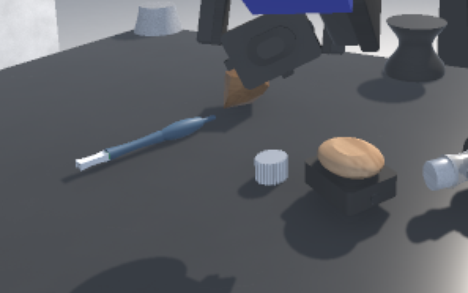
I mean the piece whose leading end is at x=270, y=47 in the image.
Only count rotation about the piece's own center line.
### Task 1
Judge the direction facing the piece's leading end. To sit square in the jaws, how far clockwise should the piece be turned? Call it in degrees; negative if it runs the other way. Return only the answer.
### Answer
31
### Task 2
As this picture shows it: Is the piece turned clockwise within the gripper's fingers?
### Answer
no
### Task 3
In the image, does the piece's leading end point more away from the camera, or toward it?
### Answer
toward
